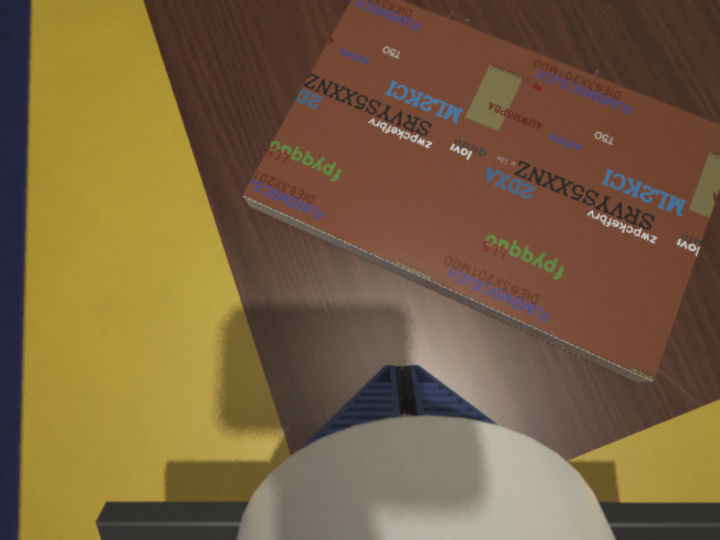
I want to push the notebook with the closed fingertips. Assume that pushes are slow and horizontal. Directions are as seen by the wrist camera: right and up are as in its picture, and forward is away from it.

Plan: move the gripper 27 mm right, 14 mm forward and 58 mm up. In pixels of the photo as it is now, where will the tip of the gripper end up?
(479, 188)

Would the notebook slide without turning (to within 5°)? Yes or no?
Yes
